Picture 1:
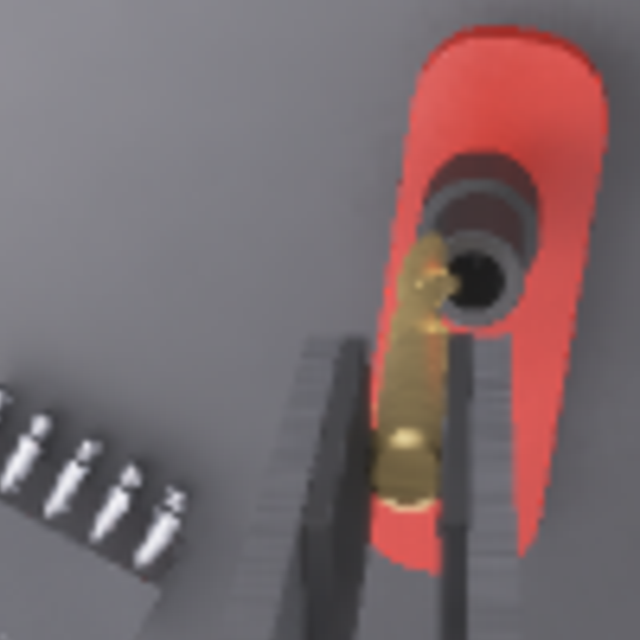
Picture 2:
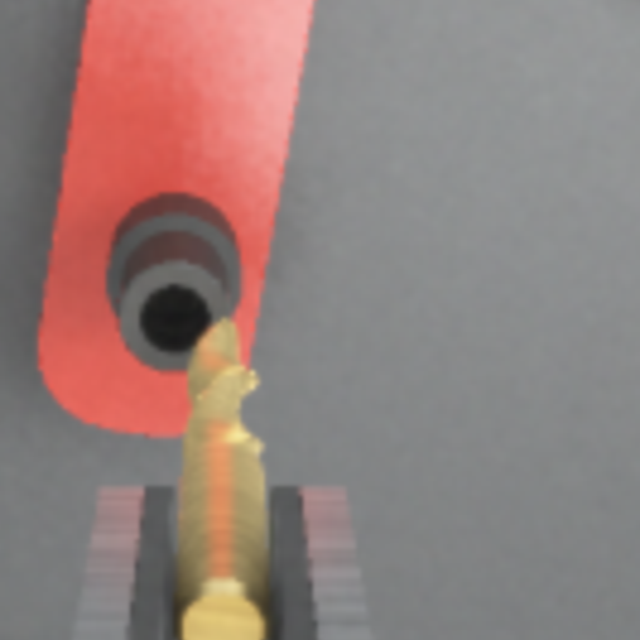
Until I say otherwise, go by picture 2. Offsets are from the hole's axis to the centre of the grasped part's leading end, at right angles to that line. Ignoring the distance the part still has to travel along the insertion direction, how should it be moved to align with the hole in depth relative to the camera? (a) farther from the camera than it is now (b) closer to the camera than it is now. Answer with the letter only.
b

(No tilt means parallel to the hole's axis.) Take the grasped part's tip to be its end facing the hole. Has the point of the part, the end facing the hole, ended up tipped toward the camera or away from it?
Toward the camera

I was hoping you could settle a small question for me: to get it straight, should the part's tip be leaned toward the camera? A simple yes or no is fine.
No

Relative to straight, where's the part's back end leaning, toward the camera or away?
It's leaning away from the camera.

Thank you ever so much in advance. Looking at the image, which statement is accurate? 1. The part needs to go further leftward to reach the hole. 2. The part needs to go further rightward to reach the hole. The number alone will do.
1

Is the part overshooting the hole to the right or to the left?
right

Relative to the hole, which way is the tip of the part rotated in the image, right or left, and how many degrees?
Right, 2 degrees

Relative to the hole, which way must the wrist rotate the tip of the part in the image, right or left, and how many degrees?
Left, 2 degrees
